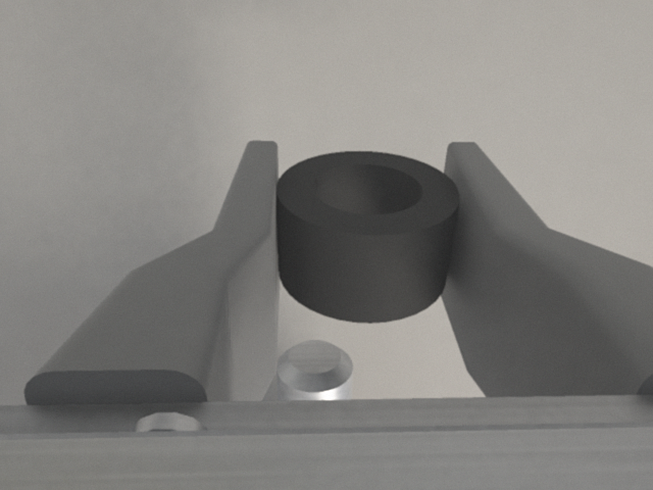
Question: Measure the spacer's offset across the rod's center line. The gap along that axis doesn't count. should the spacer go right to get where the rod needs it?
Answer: no

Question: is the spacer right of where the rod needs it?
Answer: yes

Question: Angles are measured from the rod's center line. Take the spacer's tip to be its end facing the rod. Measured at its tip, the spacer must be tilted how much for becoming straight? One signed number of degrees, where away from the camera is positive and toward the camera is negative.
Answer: -5°

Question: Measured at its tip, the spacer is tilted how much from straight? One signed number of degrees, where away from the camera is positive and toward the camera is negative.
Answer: +5°

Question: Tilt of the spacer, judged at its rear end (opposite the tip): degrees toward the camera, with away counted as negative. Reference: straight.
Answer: 5°
